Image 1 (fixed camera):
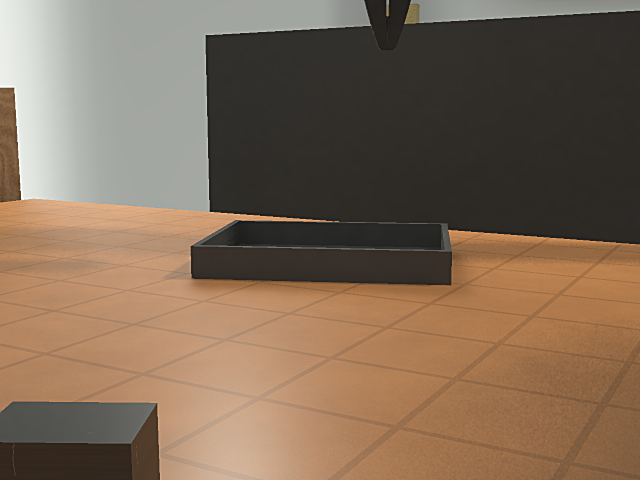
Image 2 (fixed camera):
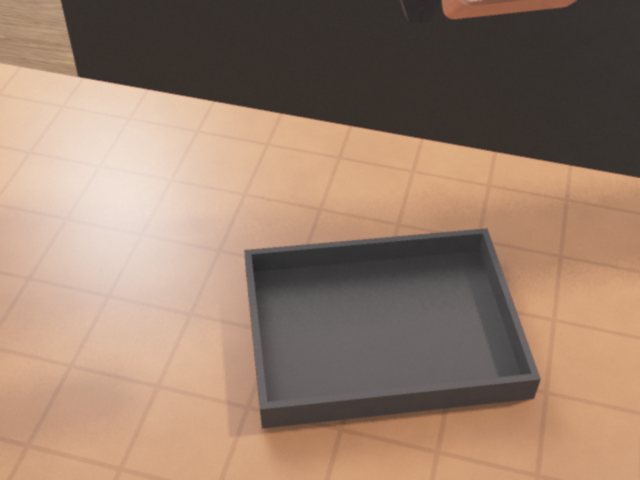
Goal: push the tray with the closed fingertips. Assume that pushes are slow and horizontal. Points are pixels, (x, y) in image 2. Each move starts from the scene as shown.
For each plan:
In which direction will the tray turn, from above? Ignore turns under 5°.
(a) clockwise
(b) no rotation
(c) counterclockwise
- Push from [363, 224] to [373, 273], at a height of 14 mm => b
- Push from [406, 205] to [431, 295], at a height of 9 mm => a
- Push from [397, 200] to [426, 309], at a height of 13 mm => a
